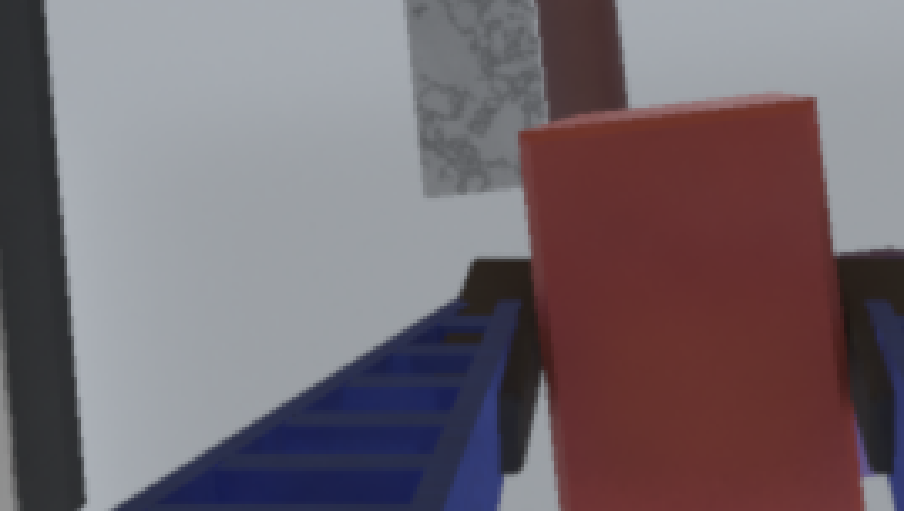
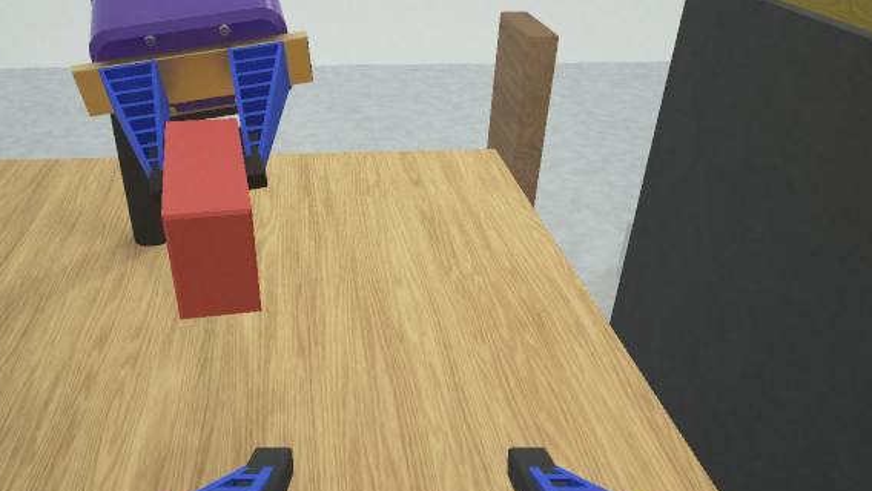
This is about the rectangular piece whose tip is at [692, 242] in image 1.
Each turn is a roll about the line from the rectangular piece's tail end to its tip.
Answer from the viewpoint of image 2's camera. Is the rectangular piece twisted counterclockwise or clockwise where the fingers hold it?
clockwise

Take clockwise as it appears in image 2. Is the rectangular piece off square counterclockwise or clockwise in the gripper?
clockwise

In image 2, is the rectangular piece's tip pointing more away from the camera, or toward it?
toward

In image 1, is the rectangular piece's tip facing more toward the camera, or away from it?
away

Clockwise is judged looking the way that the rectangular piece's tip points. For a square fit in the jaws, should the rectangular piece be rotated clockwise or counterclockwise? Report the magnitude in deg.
clockwise, 6.7°

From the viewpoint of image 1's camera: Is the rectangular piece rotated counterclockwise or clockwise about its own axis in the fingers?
counterclockwise
